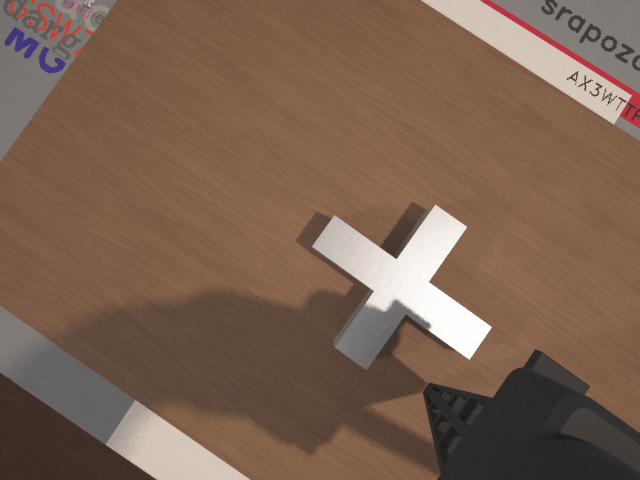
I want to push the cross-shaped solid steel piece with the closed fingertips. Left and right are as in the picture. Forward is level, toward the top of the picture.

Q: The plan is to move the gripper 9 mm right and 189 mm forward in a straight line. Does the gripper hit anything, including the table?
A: Yes.
